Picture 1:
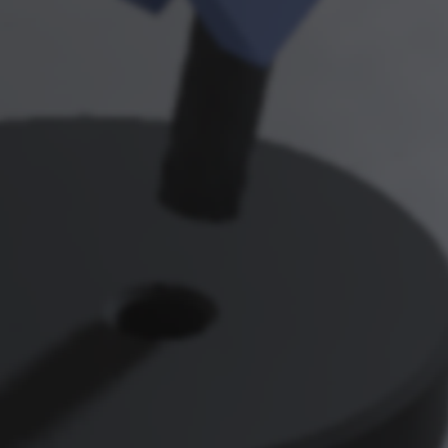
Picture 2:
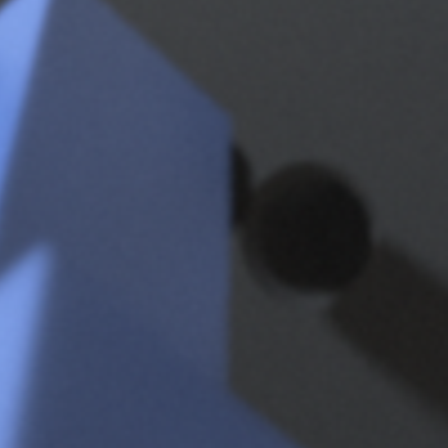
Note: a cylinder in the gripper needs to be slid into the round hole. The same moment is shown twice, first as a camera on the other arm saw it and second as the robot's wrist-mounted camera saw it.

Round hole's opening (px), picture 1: (161, 311)
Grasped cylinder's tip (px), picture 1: (198, 203)
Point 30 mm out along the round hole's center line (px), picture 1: (168, 33)
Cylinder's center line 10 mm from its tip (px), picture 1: (217, 110)
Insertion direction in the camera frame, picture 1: [-0.03, 0.81, 0.59]
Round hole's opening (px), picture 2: (309, 236)
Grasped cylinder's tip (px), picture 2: (201, 189)
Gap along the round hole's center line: 10 mm
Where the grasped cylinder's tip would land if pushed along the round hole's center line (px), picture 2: (258, 188)
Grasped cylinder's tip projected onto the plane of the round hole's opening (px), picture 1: (195, 290)
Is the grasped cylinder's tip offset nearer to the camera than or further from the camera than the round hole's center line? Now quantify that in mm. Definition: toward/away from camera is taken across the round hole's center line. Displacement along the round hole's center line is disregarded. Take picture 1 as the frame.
5 mm further
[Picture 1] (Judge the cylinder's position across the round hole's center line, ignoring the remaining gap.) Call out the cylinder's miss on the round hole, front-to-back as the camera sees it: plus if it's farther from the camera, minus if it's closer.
+5 mm
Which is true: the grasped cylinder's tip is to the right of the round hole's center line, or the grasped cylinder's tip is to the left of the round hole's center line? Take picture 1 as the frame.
Right
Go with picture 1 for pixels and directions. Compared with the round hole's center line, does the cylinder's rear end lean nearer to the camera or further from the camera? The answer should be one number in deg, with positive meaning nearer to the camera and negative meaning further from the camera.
-4
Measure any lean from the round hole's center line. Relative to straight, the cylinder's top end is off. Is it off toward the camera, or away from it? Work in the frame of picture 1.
away
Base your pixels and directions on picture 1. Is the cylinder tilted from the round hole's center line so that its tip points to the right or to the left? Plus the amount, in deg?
9° left
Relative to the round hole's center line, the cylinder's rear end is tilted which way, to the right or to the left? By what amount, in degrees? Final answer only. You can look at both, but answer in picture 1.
9° right
